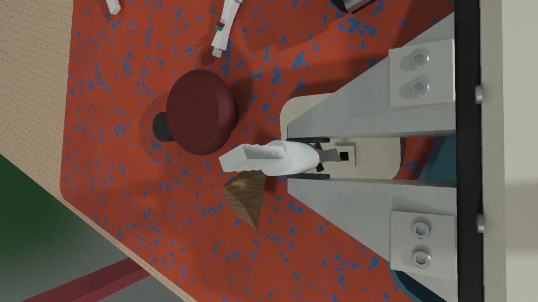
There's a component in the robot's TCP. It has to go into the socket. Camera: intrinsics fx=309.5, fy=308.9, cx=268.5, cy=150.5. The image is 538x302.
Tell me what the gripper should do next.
Tilt the component's back end 5° down in the image and 2° away from the camera, pivoting on its leading end. Roll it 24° clockwise, as seen from its back end. Move the component 1.0 mm toward the camera. Then push it straight in.
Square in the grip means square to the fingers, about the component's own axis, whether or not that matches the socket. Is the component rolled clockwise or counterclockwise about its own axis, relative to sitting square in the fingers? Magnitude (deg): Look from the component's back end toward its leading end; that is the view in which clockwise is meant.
Unclear from this view: somewhere between 9° counterclockwise and 40° counterclockwise. A closer look or another angle would help.
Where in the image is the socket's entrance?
(344, 156)
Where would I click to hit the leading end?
(336, 158)
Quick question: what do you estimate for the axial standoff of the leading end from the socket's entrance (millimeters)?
9.4
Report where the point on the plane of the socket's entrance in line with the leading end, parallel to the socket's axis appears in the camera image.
(342, 156)
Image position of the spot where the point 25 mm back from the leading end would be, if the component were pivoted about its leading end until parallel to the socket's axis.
(317, 163)
